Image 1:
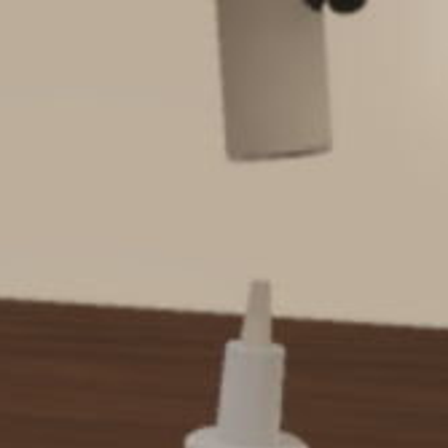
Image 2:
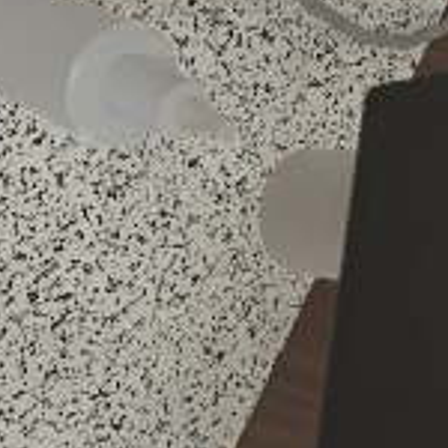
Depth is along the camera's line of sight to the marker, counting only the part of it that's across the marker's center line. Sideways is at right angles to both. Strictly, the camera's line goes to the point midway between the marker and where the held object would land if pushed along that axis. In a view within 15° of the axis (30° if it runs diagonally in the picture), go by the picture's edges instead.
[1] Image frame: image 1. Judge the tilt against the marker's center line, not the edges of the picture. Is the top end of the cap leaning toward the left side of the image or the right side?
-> Left side
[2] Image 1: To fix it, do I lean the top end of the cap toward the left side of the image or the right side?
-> Right side
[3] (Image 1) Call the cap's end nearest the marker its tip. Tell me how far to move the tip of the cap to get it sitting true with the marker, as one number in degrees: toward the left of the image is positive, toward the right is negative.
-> 9.3°
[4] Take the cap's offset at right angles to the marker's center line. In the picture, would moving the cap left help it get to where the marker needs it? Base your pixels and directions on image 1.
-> Yes
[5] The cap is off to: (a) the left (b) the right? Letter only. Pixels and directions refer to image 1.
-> b
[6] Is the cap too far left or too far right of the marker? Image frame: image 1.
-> right
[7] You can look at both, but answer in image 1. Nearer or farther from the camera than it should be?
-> nearer
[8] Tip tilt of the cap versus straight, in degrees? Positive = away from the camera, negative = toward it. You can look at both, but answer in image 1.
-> -11.9°
